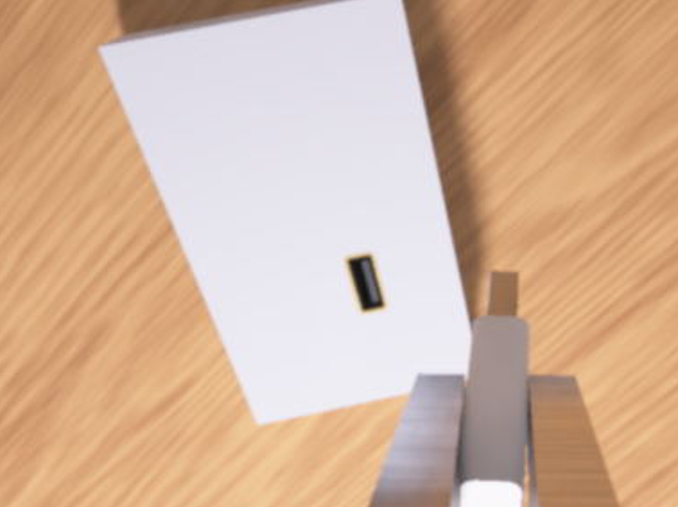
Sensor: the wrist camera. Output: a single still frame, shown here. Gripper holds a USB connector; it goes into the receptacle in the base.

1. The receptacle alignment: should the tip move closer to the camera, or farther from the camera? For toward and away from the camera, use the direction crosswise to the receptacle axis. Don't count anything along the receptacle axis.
Farther
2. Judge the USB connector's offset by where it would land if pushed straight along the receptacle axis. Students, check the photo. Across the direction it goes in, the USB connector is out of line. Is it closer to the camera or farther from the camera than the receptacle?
Closer
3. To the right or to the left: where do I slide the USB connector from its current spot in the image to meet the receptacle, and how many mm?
To the left, 24.3 mm
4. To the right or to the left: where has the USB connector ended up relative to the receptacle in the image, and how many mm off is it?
To the right, 24.3 mm
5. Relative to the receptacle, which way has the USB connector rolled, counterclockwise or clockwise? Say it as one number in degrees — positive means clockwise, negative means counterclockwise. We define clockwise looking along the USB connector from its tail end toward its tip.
9
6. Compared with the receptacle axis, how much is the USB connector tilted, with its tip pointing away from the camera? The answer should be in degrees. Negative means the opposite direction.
-14
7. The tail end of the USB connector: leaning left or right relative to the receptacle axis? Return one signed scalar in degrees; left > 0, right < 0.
12
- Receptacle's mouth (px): (366, 283)
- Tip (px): (504, 299)
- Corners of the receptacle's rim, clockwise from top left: (346, 259), (370, 254), (385, 307), (362, 312)
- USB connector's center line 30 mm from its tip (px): (494, 448)
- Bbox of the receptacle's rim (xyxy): [346, 254, 385, 312]
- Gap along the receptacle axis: 39.7 mm
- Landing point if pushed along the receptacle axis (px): (475, 214)
